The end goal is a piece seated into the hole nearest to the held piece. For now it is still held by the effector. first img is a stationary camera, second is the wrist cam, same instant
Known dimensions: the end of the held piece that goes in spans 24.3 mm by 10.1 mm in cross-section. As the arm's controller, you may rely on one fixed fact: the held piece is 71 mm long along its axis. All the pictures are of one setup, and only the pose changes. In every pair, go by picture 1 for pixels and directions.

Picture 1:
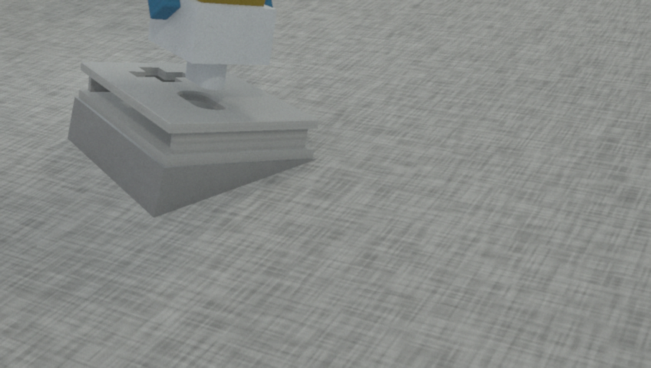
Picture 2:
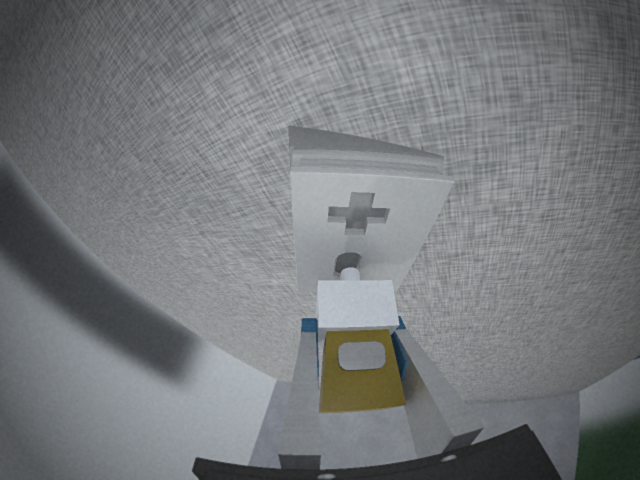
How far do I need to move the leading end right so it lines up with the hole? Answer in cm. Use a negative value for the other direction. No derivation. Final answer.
0.00

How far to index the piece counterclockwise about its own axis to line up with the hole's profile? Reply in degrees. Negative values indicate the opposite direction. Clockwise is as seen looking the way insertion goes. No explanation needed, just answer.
0

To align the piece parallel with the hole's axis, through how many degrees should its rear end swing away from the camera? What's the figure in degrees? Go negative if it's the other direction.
0

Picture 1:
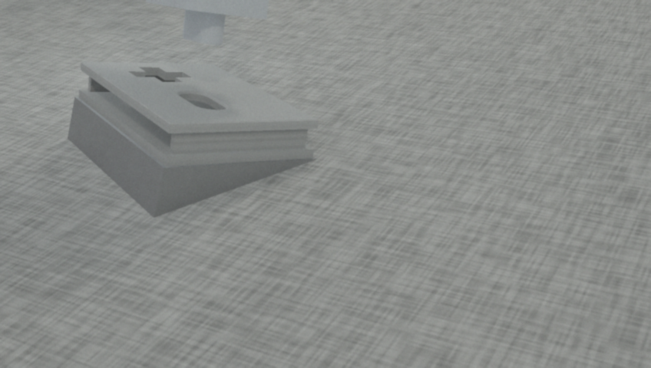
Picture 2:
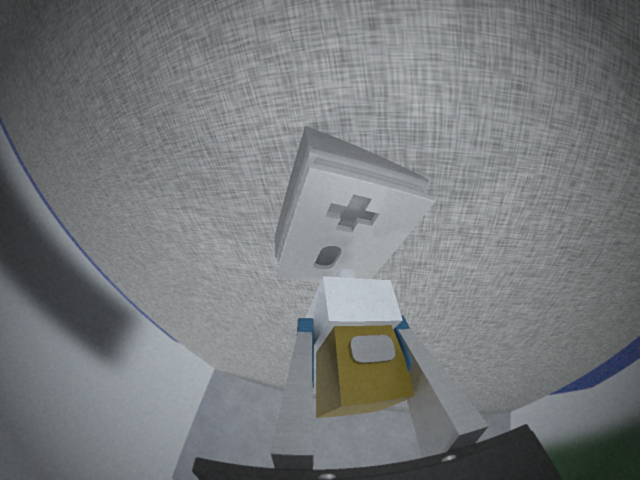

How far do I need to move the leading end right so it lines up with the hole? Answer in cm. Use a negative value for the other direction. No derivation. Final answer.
0.29

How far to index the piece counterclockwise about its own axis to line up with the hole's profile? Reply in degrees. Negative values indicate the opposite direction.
-2

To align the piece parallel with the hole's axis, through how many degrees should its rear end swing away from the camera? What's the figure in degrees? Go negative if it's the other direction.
-7

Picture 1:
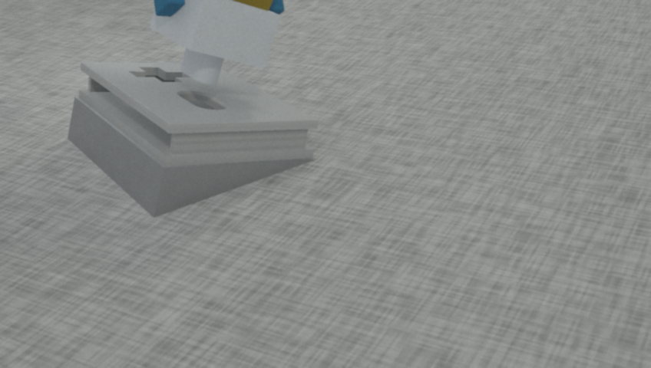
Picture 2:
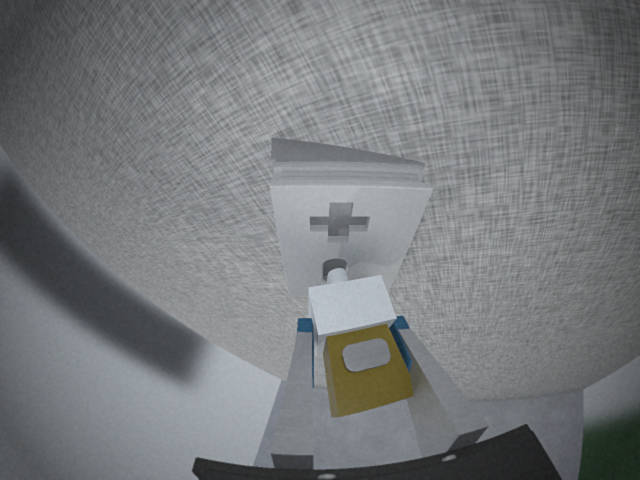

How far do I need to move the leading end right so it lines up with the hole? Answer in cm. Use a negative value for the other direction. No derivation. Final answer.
0.31

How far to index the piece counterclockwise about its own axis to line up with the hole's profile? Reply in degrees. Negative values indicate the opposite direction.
1

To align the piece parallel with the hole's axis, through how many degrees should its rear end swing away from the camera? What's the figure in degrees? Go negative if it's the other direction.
-5

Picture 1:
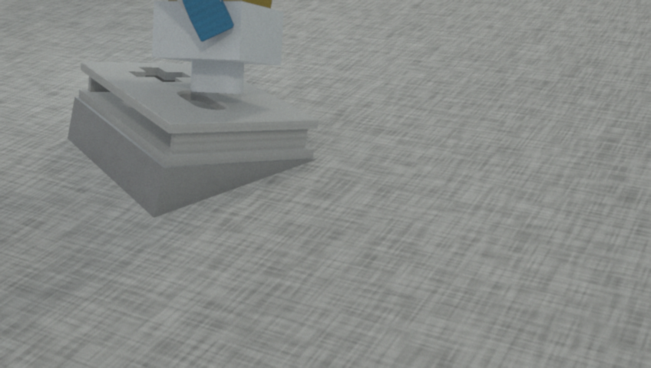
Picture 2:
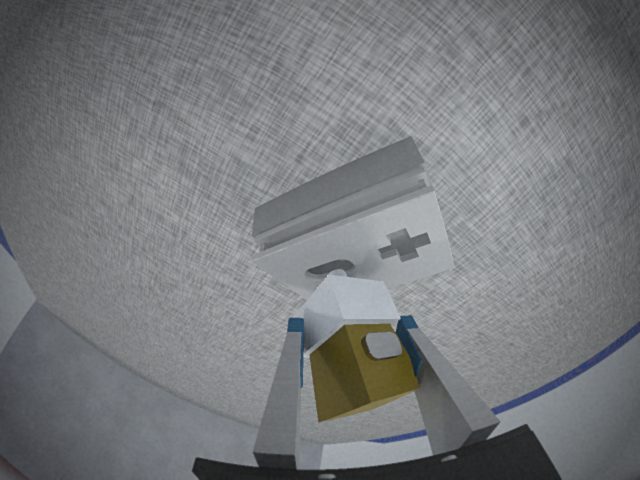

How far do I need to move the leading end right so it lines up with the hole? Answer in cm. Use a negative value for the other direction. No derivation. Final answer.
-0.55

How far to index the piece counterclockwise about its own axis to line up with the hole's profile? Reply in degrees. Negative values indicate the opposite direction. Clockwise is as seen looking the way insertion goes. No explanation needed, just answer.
-29

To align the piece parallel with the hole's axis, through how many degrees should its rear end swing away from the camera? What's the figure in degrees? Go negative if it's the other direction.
-14
